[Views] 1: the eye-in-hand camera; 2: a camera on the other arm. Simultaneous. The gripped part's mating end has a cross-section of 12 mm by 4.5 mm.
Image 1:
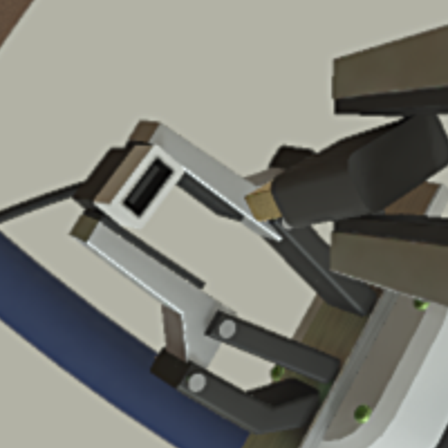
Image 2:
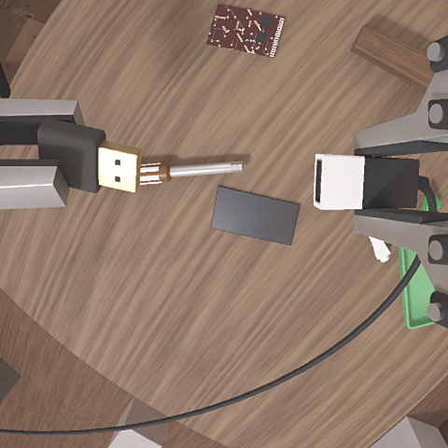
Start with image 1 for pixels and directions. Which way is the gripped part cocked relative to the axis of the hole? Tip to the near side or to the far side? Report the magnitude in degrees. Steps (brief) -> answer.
Tip at (278, 193)
30 mm back along its center line: (397, 160)
If it were straight, that would be at (387, 200)
The difference has a component of 9.7 px to the far side
At about 6.34 px/mm, that's 9.7 / 6.34 = 1.5 mm
Its rear end leans asin(1.5 / 30) = 3° that way, so its tip points to the near side
Answer: Near side, 3 degrees
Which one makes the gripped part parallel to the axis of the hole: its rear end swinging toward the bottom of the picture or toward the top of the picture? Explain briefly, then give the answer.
Tip at (278, 193)
30 mm back along its center line: (397, 160)
If it were straight, that would be at (387, 200)
The difference has a component of 40.1 px toward the top of the picture
At about 7.75 px/mm, that's 40.1 / 7.75 = 5.2 mm
Its rear end leans asin(5.2 / 30) = 10° that way, so its tip points toward the bottom of the picture
Answer: Down
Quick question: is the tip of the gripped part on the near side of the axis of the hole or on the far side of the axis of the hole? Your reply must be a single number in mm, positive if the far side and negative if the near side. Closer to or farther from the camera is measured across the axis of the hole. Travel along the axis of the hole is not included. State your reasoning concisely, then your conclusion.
Image 1: tip at (278, 193), hole at (148, 187)
Image 2: tip at (138, 170), hole at (318, 181)
Let g be the gap along the axis, d the offset away from image 1's camera, and s the offset downward in image 1
s ≈ -0.6 mm
In image 1 it looks 20.4 mm out along the axis: 0.33 g + 0.94 d = 20.4
In image 2 it looks 50.4 mm out along the axis: 0.96 g - 0.26 d - 0.14 s = 50.4
Solving: g = 53.2 mm, d = 3.0 mm
Answer: 3.0
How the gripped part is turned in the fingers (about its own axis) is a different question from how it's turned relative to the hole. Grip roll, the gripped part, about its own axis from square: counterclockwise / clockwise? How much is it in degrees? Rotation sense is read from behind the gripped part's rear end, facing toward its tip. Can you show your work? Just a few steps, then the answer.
Across its tip, its midline runs from (271, 180) to (284, 205)
Square in the fingers, that would run from (276, 179) to (279, 207)
So it's rolled about 25° counterclockwise
Answer: Counterclockwise, 25 degrees
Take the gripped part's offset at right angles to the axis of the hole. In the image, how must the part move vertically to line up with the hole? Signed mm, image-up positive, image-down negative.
-0.6 mm
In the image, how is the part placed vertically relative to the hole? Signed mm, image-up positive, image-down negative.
+0.6 mm
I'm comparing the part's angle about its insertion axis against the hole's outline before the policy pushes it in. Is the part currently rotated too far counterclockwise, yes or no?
No.
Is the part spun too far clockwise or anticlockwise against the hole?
clockwise
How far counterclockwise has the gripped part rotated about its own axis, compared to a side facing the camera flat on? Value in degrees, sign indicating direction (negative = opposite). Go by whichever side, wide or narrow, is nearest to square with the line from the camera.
13
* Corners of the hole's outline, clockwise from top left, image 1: (156, 155), (174, 171), (139, 218), (121, 203)
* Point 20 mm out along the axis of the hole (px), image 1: (182, 189)
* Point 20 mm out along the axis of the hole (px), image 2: (253, 180)
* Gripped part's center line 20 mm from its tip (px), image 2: (76, 157)
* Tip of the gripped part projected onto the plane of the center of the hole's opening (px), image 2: (320, 174)
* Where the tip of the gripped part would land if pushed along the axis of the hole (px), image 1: (161, 185)
